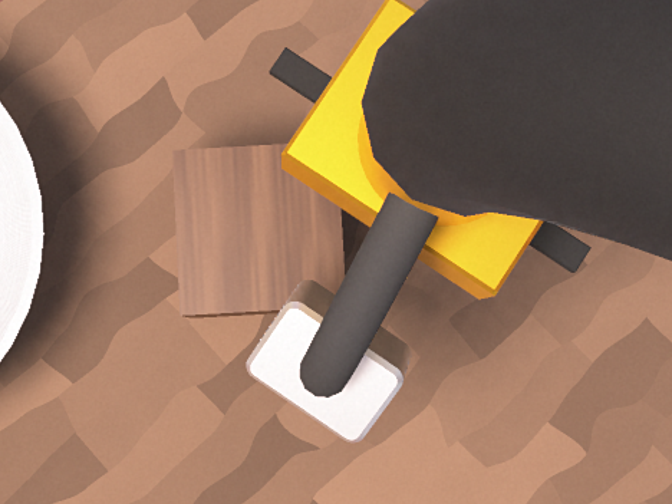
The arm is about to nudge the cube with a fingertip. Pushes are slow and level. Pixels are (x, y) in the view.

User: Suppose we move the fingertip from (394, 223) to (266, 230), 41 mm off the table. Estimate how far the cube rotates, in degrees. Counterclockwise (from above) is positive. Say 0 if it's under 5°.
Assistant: 0
